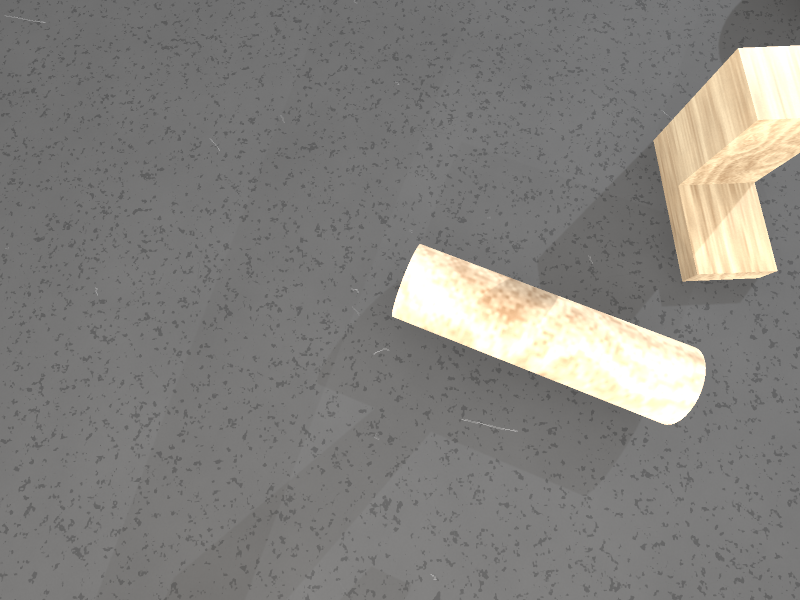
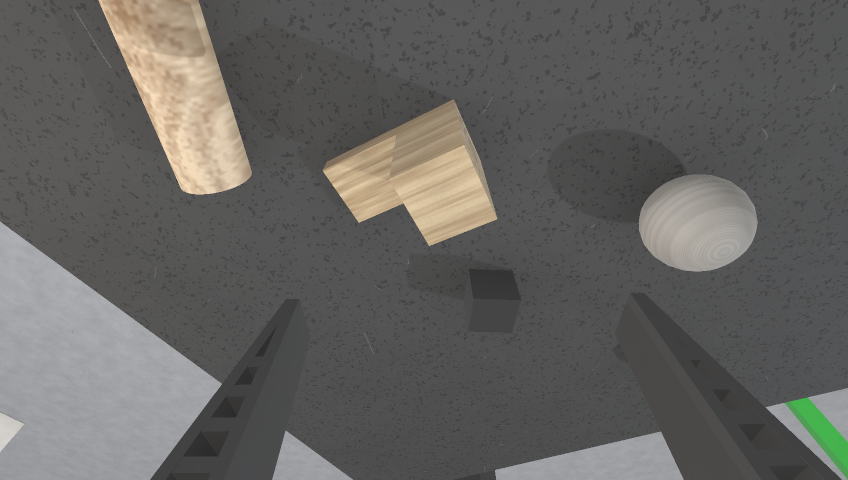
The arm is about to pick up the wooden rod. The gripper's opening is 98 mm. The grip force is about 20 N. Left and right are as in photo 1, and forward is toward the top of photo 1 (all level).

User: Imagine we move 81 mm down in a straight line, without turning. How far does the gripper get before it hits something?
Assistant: All the way
